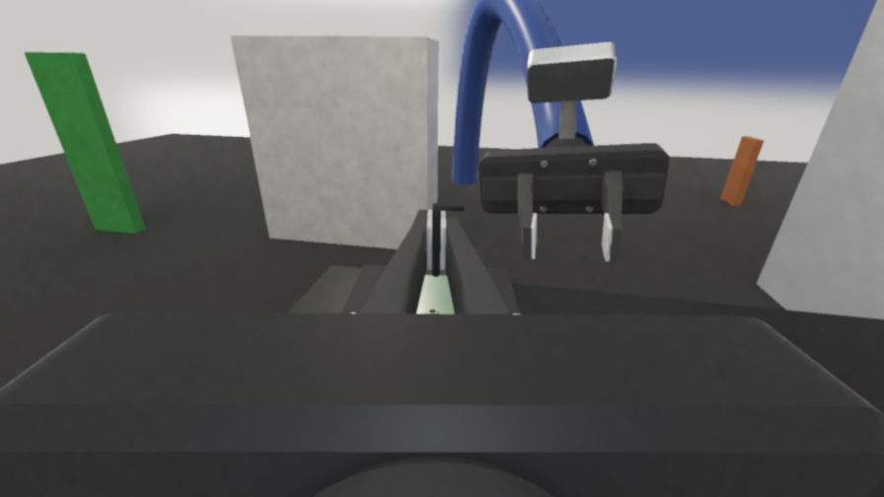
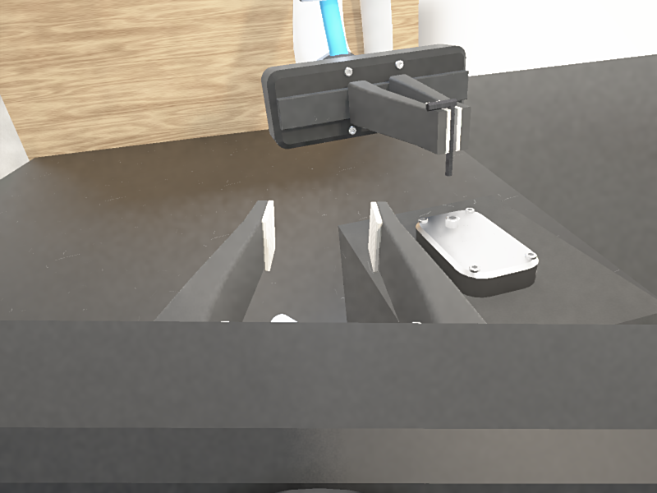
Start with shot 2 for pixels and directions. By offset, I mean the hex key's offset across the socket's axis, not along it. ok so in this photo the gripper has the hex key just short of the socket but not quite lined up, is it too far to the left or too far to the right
too far to the left

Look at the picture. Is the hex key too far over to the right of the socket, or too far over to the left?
left

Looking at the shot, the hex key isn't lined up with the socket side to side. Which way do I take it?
Right

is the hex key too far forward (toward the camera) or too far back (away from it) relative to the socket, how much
too far back, 2 mm

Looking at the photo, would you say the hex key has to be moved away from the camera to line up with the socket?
No
